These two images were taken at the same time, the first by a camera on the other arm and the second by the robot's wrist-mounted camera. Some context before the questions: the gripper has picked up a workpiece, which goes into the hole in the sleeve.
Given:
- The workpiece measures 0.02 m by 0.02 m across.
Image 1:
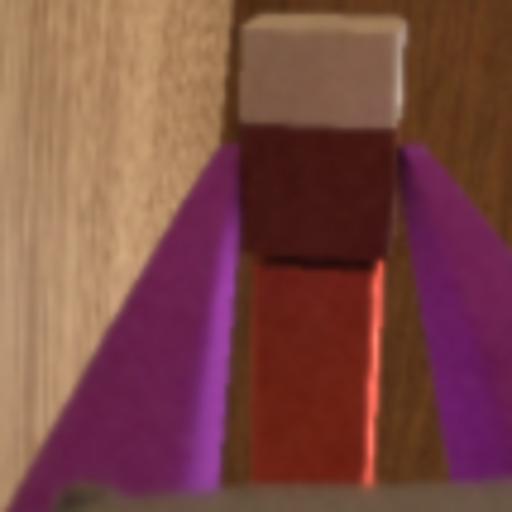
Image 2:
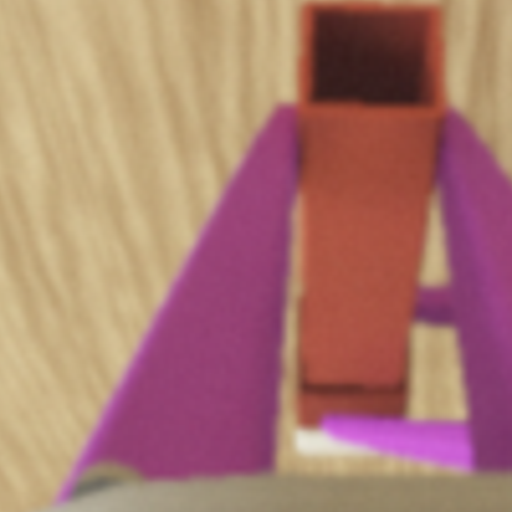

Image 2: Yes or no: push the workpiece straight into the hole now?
Yes. It's lined up and straight, so slide it straight in.
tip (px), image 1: [320, 250]
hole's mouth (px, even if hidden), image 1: [321, 234]
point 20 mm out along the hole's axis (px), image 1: [317, 344]
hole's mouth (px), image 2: [353, 345]
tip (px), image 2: [354, 340]
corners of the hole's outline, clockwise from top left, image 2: [304, 299], [403, 301], [404, 392], [302, 390]
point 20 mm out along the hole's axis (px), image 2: [356, 303]
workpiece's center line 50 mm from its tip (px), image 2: [361, 217]
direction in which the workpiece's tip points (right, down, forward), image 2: [-0.03, 0.62, 0.78]
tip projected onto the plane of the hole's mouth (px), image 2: [353, 345]
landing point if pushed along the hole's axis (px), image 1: [321, 234]

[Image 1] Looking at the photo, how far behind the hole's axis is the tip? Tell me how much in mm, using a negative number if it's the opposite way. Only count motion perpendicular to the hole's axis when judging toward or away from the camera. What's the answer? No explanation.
0
